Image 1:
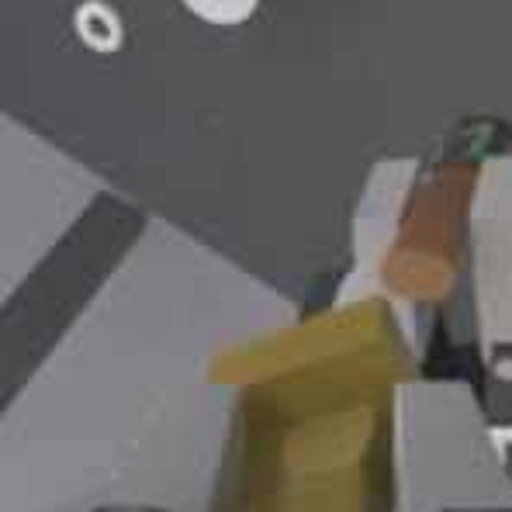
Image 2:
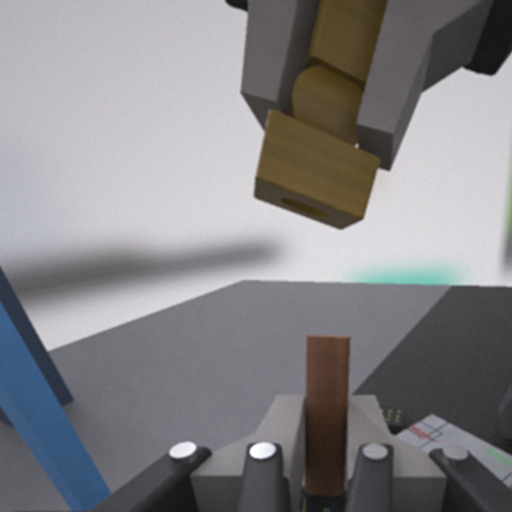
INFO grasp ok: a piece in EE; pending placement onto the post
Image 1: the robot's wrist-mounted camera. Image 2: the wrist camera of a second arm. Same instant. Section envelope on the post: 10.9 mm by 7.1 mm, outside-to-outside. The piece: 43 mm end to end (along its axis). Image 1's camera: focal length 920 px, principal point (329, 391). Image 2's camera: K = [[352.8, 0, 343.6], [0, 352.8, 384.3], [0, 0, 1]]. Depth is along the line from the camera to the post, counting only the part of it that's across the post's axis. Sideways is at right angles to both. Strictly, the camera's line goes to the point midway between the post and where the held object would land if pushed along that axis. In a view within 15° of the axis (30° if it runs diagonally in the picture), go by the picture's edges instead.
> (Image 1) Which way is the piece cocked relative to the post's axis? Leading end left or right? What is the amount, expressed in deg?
12.5 degrees left
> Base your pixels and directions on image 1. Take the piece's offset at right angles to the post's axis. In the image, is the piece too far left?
Yes
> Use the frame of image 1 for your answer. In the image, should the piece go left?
No
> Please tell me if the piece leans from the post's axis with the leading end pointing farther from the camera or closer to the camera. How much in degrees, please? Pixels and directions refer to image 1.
6.8 degrees farther
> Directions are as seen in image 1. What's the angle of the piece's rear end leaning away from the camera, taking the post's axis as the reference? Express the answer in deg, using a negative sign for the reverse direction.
-6.8
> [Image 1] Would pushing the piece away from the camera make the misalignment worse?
Yes
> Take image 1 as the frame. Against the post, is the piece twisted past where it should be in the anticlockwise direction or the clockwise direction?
anticlockwise
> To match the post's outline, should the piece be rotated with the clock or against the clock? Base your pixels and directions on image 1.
with
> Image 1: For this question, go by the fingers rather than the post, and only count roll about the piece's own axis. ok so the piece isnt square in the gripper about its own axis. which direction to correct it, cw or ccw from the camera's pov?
cw
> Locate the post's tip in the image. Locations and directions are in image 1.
(415, 275)
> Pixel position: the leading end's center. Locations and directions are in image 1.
(325, 389)
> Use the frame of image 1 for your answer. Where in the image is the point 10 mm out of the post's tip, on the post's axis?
(400, 304)
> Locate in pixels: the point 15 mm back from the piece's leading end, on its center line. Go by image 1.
(320, 459)
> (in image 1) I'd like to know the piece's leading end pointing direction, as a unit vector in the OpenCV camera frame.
[0.03, -0.49, 0.87]
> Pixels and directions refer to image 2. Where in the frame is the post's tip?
(328, 335)
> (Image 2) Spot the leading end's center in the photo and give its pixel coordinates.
(305, 208)
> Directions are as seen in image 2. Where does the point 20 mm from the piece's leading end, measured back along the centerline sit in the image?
(329, 108)
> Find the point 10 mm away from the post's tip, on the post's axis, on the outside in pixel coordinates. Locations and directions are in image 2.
(329, 293)
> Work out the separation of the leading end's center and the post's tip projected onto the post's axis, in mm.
27.9
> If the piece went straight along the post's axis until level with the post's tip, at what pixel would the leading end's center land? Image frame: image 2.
(304, 336)
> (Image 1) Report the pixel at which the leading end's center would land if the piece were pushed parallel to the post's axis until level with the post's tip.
(378, 295)
